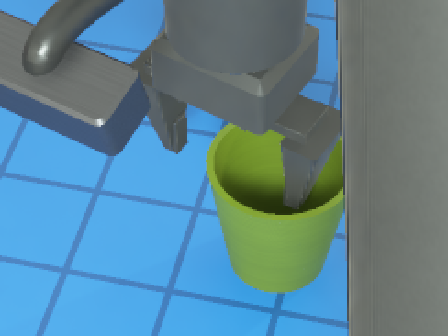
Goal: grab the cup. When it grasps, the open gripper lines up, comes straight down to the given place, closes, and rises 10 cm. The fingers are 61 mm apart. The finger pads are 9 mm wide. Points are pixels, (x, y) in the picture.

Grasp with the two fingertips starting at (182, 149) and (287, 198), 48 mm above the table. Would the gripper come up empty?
No.
